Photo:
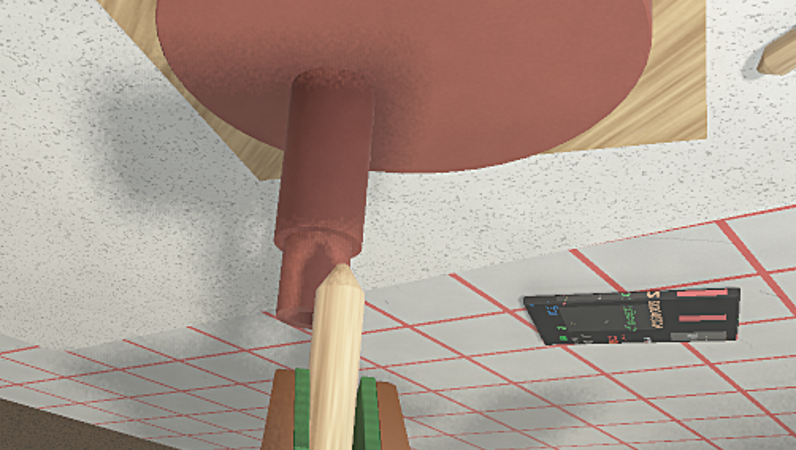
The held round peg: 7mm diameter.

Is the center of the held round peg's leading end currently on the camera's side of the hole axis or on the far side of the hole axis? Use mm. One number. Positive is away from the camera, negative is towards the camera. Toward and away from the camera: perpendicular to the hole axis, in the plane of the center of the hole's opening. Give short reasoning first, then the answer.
Leading end at (342, 266), hole at (310, 318)
Gap along the axis ≈ 6.5 mm
Pushed straight in, it lands at (346, 224)
Its miss has a component of 95.9 px towards the camera
Scale that way ≈ 2.15 px/mm
Offset = 95.9 / 2.15 = 44.6 mm
Answer: -44.6
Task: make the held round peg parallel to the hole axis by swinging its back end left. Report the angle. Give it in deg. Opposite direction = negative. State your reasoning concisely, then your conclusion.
Leading end at (342, 266)
20 mm back along its center line: (330, 401)
If it were straight, that would be at (330, 401)
The difference has a component of 0.0 px left
At about 7.32 px/mm, that's 0.0 / 7.32 = 0.0 mm
Its back end leans asin(0.0 / 20) = 0° that way
Answer: 0
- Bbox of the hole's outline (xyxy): [291, 312, 329, 324]
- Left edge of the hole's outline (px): (291, 316)
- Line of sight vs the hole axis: 72 degrees
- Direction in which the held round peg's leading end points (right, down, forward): [0.09, -0.95, 0.29]
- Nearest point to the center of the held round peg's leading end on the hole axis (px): (306, 351)
